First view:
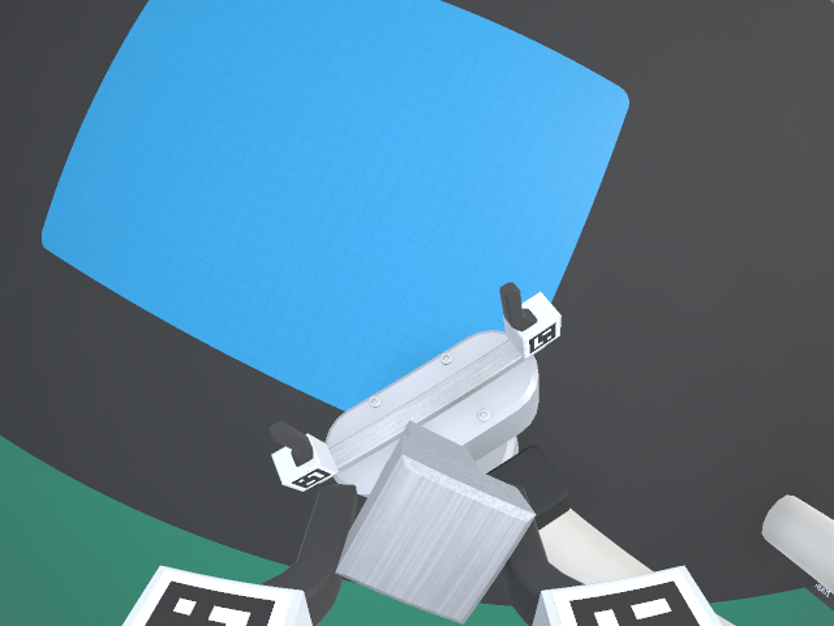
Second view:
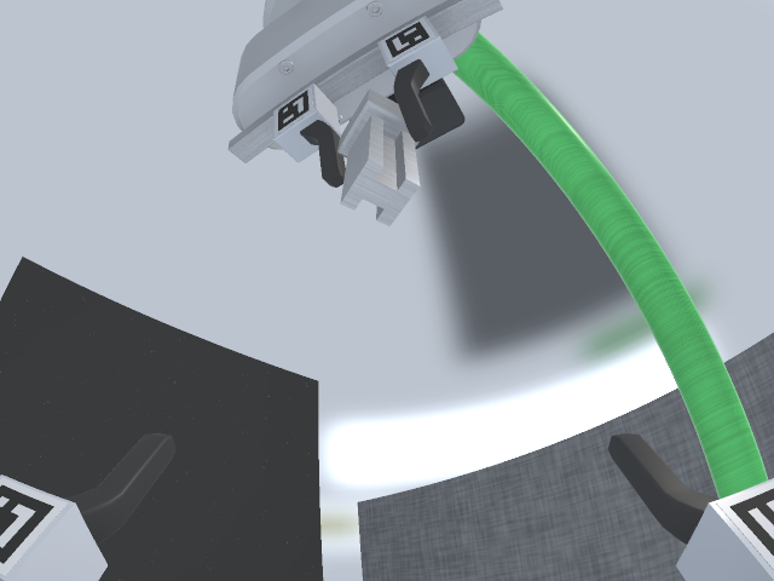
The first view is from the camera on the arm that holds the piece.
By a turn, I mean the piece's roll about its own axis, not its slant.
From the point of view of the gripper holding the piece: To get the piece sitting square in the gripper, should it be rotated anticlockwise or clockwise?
Anticlockwise
